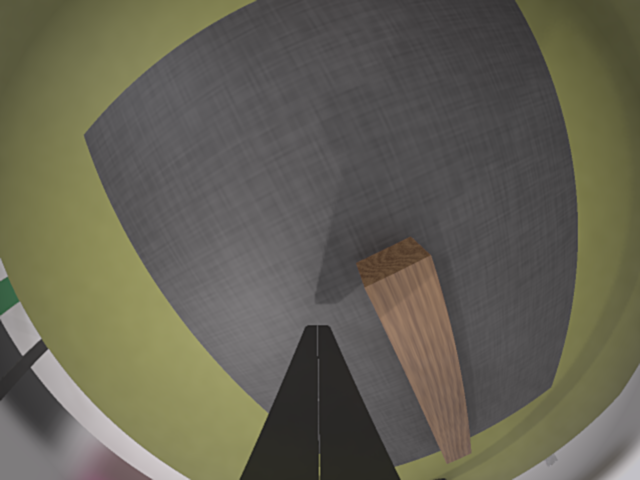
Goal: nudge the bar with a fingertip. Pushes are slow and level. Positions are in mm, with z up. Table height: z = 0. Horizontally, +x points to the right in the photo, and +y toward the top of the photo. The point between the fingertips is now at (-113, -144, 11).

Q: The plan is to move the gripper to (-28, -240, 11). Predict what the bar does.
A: It slides along with almost no turn.

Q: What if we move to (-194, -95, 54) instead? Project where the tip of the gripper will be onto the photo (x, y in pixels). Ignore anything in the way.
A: (77, 265)

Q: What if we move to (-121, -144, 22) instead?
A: (299, 342)

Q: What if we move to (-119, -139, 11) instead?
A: (304, 319)

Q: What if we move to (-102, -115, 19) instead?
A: (346, 280)
